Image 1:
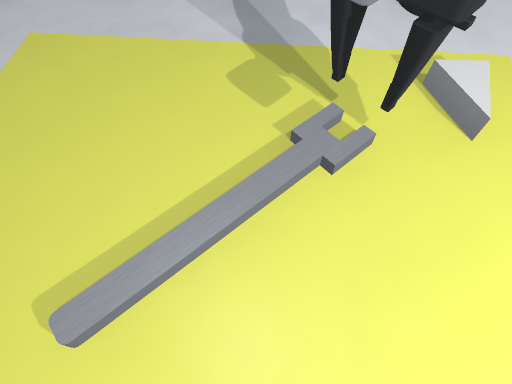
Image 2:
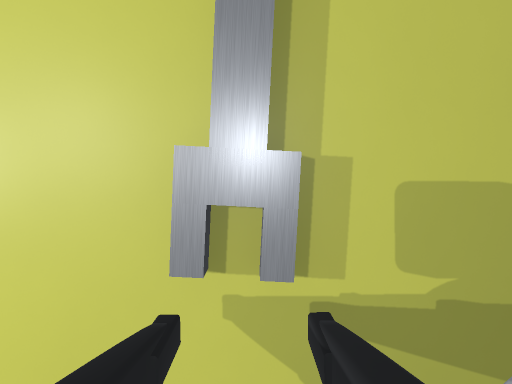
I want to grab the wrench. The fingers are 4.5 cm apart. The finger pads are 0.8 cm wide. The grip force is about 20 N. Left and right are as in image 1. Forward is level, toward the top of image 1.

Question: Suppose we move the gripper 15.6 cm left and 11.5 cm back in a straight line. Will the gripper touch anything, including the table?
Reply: No.
